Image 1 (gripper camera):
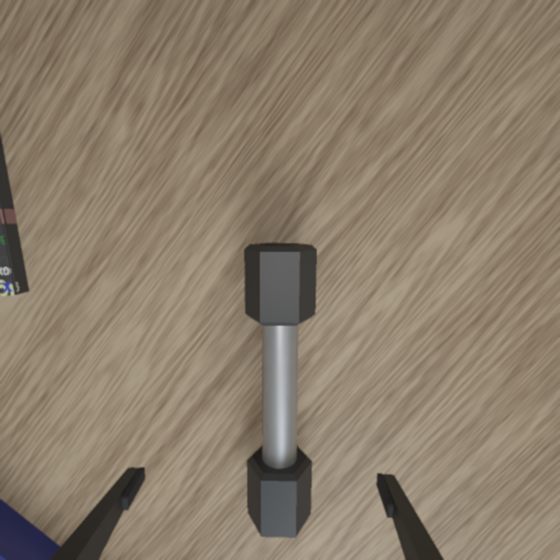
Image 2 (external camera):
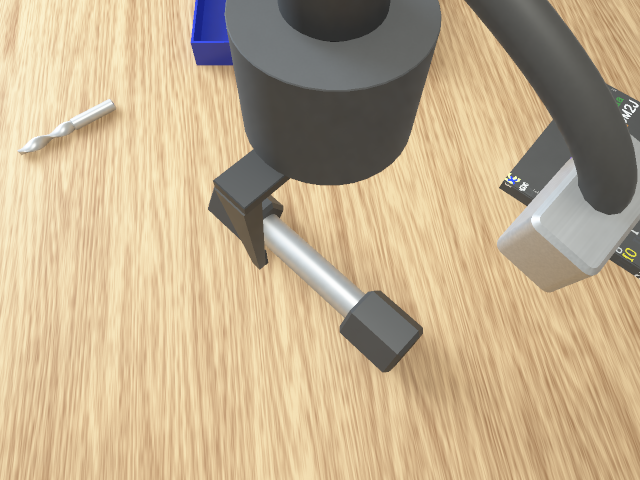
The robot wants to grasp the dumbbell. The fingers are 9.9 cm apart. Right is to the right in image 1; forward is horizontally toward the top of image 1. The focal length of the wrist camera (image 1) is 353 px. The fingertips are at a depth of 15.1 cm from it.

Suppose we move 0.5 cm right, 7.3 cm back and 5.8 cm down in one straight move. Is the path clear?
Yes.

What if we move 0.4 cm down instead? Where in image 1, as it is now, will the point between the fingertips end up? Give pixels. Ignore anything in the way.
(260, 469)

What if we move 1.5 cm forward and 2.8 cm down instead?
(264, 408)

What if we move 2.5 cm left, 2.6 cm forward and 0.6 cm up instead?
(196, 426)
